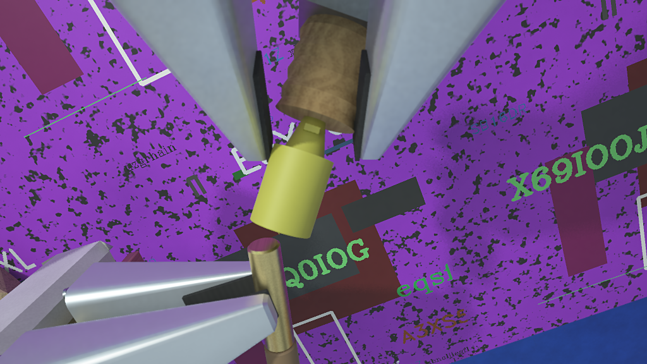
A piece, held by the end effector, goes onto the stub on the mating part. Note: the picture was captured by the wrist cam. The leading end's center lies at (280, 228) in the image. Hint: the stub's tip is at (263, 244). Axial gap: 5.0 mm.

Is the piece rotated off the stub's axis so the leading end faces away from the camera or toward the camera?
toward
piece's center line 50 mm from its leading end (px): (328, 76)
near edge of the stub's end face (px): (264, 251)
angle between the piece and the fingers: 55°
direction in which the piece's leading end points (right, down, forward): [-0.31, 0.95, 0.00]
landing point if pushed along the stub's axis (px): (282, 242)
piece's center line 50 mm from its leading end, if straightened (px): (255, 61)
